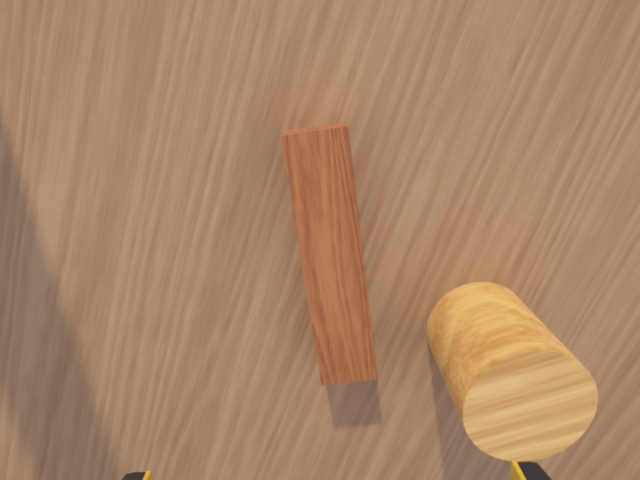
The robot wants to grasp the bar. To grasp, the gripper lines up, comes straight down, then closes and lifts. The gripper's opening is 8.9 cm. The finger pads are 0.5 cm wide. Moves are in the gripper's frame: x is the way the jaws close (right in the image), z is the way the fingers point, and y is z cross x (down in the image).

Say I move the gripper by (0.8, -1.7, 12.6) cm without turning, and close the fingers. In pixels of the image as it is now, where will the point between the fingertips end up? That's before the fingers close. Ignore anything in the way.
(339, 242)

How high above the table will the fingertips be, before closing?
0.9 cm

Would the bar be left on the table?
No

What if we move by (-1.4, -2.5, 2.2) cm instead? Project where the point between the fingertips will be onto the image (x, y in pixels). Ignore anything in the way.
(276, 338)

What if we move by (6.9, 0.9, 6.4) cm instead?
(504, 350)

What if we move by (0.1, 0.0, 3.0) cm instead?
(332, 395)
